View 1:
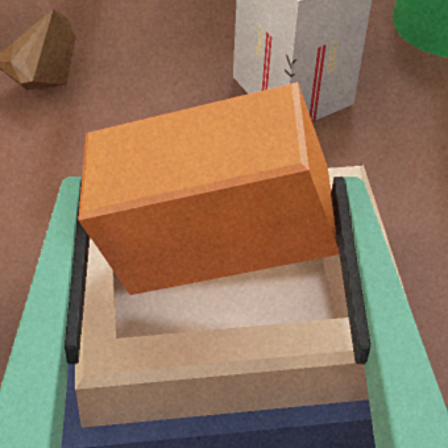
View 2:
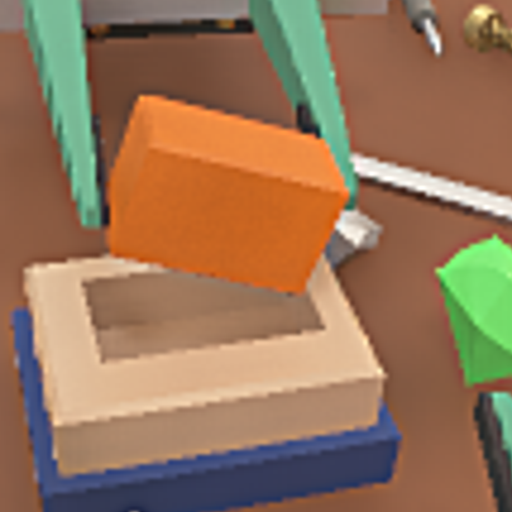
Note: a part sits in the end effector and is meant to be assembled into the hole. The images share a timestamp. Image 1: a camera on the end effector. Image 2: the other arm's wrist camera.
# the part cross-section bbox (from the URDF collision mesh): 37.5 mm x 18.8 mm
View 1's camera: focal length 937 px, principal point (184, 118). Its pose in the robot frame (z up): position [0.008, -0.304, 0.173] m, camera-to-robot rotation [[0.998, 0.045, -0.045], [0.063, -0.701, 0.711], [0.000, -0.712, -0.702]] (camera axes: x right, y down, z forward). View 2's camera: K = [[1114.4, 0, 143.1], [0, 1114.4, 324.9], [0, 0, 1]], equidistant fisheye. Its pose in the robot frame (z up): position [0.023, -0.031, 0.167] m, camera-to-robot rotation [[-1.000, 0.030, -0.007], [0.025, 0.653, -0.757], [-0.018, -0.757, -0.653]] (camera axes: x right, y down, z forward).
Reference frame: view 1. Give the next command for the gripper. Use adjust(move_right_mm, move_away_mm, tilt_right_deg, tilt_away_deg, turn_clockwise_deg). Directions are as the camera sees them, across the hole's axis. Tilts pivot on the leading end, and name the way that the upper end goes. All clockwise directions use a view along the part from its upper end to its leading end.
adjust(-0.3, 1.1, 19, 3, -6)
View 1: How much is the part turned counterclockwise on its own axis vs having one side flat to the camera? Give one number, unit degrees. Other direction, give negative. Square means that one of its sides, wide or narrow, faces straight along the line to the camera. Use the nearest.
-19.1
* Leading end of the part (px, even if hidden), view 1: (231, 233)
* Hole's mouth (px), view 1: (228, 270)
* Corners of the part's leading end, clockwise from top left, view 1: (139, 216), (324, 176), (335, 253), (137, 292)
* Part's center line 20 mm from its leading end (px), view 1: (196, 164)
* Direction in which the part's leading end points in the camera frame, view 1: [0.32, 0.65, 0.69]
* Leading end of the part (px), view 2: (200, 249)
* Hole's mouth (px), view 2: (201, 304)
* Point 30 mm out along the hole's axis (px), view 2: (203, 175)
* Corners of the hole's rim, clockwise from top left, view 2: (81, 280), (289, 252), (326, 330), (101, 362)
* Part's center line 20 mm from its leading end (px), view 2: (236, 161)
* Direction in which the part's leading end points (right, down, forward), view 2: [-0.30, 0.76, 0.58]
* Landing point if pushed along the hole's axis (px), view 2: (199, 300)
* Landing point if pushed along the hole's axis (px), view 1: (229, 275)
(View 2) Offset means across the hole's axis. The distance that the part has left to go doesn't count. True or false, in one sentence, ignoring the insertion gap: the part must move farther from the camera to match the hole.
False, it must not move farther from the camera.
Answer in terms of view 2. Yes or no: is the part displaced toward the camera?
No
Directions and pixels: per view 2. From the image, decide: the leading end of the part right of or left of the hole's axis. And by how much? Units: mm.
Left, 0.4 mm
